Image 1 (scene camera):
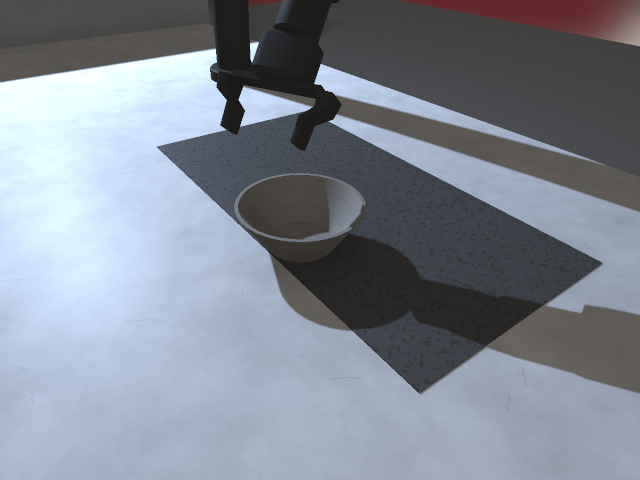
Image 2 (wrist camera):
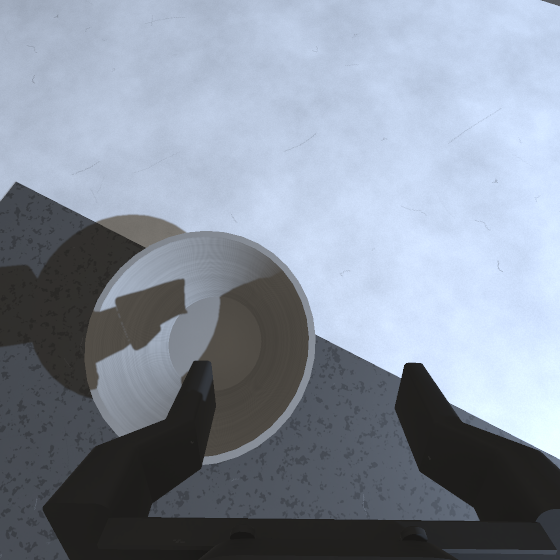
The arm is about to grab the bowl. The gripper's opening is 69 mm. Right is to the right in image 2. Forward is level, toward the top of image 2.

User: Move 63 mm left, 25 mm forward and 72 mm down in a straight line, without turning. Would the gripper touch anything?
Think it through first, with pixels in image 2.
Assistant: Path of the gripper's tip: (306, 386) to (192, 333)
Height above the table: 89 mm to 16 mm
After 53 mm, a finger hits the bowl at (310, 370).
Answer: Yes.
